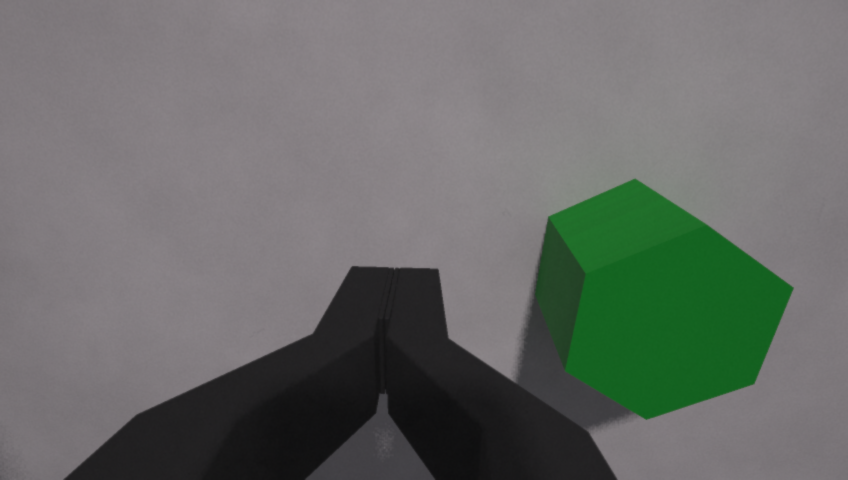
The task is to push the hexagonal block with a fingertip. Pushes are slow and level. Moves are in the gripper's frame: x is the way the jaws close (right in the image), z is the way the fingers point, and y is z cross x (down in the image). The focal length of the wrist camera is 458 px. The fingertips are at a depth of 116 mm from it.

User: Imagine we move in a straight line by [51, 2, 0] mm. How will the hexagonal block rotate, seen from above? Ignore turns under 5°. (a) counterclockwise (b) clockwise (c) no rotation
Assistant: c

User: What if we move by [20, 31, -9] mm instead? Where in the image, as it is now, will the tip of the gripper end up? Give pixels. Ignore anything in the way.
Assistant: [470, 425]
